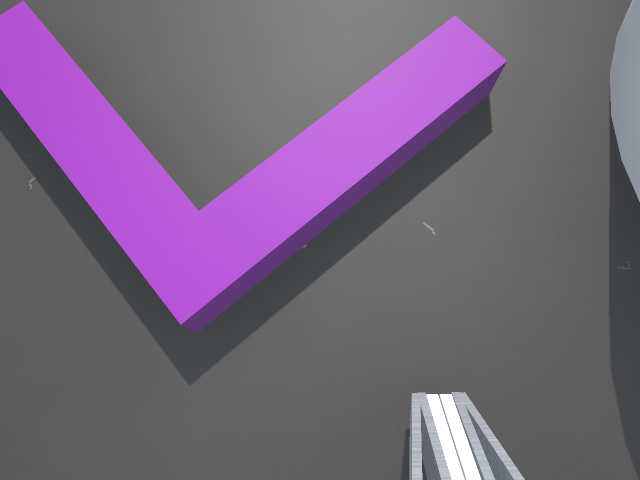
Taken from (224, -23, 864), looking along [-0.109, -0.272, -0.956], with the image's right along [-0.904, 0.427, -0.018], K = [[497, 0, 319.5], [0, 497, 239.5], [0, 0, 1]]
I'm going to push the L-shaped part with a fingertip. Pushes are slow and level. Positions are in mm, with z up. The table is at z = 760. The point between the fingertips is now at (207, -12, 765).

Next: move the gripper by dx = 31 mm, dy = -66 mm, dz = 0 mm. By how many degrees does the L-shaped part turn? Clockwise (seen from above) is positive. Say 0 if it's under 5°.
25
